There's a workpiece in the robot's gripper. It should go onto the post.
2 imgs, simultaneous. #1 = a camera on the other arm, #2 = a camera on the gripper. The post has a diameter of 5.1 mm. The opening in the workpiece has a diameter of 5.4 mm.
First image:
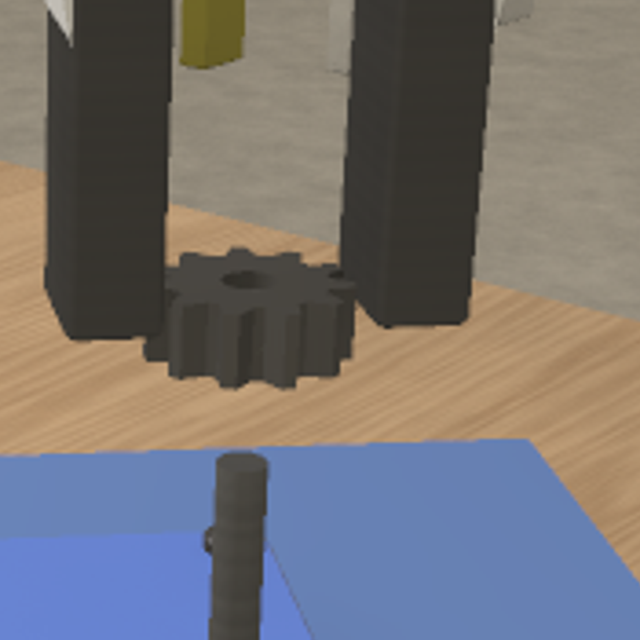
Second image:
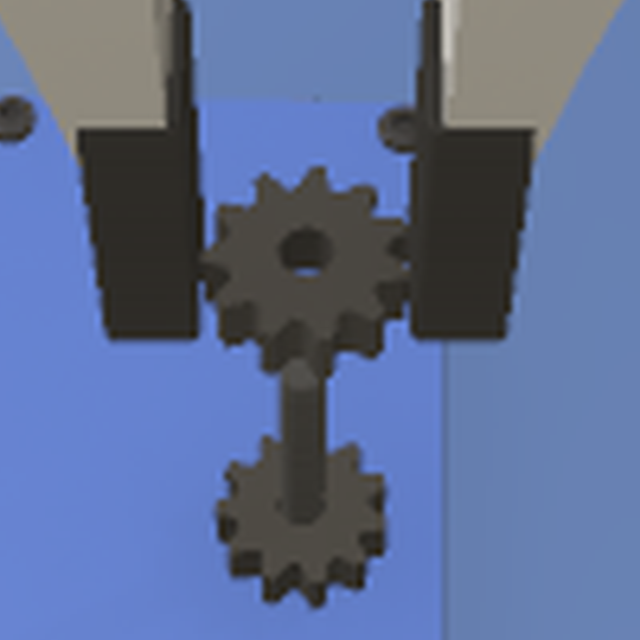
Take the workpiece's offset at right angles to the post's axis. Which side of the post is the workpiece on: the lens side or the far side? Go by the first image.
the far side

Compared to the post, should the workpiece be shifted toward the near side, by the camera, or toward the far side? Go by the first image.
Toward the near side, 2.3 mm.
